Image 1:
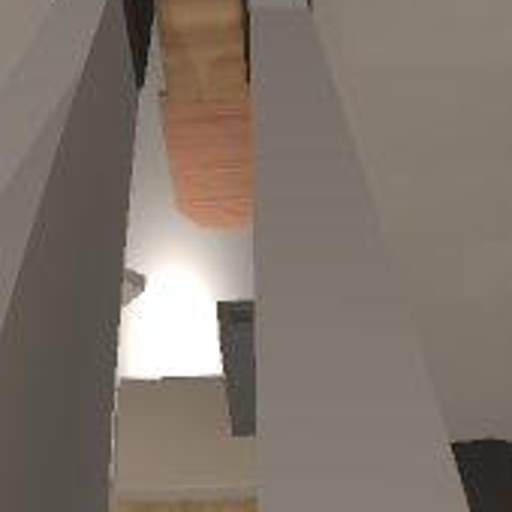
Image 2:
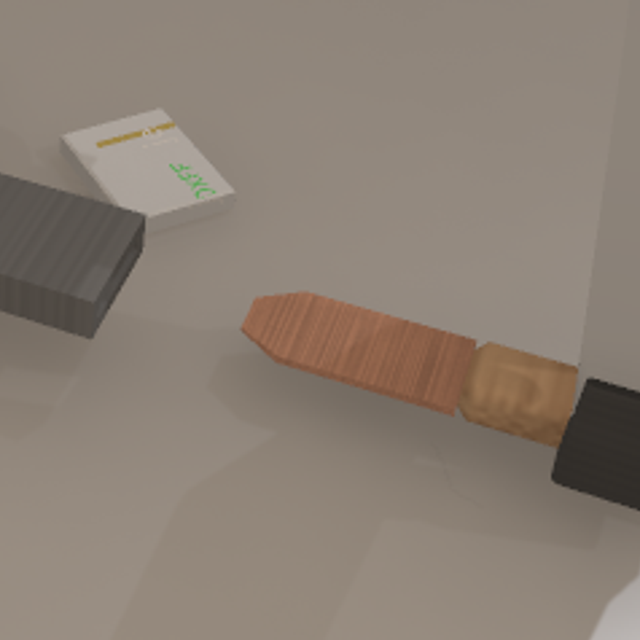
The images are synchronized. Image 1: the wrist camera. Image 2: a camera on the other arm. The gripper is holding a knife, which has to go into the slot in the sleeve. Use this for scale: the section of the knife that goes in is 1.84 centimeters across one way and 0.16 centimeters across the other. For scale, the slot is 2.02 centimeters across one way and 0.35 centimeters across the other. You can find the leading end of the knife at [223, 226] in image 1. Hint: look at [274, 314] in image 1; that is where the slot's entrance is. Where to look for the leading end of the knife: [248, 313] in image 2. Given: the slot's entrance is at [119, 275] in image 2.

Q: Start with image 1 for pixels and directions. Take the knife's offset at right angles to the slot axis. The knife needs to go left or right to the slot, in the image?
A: Right
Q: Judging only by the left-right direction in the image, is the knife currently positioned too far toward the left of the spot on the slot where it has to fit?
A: Yes
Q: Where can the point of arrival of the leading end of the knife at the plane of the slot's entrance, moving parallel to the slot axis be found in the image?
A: [229, 284]
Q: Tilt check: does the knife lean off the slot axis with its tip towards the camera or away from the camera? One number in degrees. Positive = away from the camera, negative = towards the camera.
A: 0
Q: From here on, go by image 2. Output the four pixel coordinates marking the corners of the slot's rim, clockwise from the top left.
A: [139, 235], [138, 249], [98, 318], [99, 304]
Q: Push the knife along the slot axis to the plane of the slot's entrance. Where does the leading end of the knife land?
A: [135, 279]
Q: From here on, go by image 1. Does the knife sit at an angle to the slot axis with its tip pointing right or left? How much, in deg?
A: 0°
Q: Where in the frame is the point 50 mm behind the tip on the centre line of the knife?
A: [203, 41]
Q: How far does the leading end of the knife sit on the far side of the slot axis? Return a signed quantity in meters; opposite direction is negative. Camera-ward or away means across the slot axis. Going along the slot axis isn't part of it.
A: 0.0092
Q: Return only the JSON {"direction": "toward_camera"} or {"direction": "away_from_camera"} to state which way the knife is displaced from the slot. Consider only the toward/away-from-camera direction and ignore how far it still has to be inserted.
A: {"direction": "away_from_camera"}
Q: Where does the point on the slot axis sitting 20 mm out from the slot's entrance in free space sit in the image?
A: [273, 263]
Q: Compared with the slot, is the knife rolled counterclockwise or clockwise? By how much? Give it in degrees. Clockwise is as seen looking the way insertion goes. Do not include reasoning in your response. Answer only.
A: 0°
